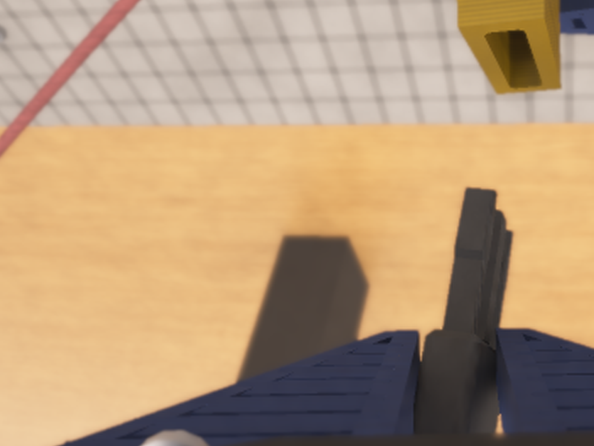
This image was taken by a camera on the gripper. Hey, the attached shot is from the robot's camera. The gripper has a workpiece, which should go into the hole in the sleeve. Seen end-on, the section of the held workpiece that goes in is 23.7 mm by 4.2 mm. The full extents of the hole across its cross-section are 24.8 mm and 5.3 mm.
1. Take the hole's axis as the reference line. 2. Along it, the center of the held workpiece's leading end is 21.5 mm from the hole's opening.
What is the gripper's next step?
Swing the workpiece's back end 9° right and 10° to the far side, pivoting on its leading end. Shift the workpiece 4.1 mm right and 1.8 mm to the near side. Then push it straight in.
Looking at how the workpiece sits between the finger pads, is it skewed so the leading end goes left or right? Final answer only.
right
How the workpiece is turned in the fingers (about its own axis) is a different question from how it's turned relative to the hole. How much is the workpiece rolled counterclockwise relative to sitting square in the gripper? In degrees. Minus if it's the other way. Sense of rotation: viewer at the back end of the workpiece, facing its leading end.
+11
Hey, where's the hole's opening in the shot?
[516, 62]
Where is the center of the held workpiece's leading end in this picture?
[491, 212]
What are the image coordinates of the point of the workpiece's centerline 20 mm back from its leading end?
[470, 348]
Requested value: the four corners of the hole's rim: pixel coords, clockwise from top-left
[483, 33], [524, 29], [543, 86], [510, 88]
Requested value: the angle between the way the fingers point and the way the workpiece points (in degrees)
65°
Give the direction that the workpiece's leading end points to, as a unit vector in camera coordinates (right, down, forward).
[0.16, -0.96, 0.22]
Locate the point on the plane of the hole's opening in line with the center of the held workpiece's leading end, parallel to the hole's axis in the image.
[488, 68]
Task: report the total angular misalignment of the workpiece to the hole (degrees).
14°
